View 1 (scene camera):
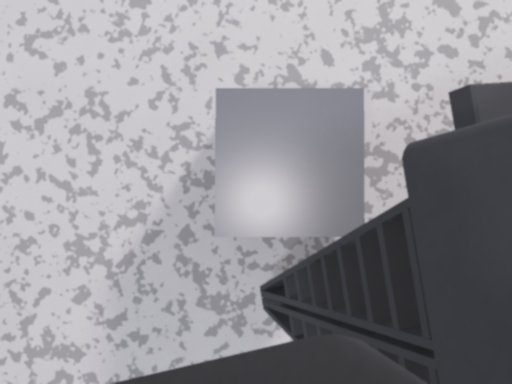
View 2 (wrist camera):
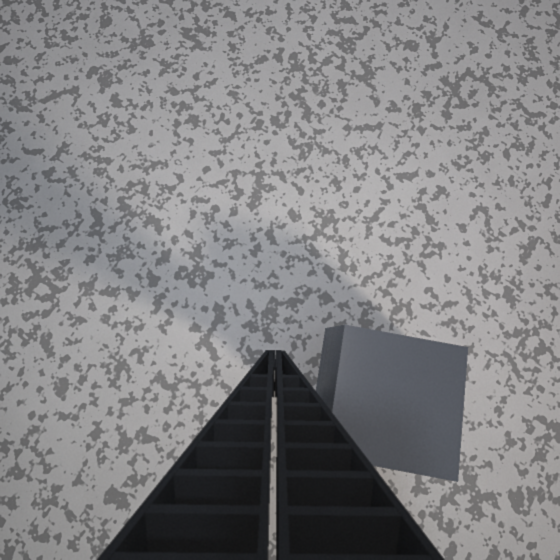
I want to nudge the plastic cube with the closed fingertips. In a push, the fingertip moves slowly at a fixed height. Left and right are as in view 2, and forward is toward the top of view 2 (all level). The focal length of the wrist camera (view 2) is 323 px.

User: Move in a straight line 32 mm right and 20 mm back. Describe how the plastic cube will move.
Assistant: It slides, and turns counterclockwise by about 40° (seen from above).

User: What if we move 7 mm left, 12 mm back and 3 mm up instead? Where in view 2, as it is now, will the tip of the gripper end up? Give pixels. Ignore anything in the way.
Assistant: [259, 392]

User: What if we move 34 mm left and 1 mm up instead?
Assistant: [200, 364]

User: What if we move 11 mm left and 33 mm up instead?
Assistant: [245, 371]

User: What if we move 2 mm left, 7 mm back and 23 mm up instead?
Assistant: [270, 387]
